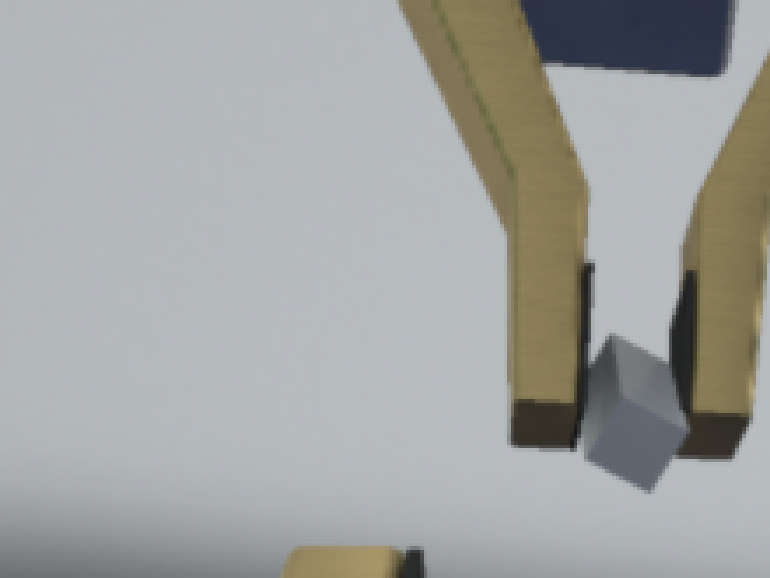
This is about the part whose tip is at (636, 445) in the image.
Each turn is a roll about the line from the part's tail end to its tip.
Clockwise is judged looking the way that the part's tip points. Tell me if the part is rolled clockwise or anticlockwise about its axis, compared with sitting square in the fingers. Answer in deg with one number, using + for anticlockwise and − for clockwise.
25.5
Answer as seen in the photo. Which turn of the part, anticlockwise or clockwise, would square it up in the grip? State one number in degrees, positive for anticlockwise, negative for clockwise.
25.5
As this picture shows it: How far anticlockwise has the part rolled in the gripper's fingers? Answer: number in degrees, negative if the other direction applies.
-25.5
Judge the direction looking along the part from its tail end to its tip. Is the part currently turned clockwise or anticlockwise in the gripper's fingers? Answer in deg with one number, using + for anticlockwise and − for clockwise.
25.5
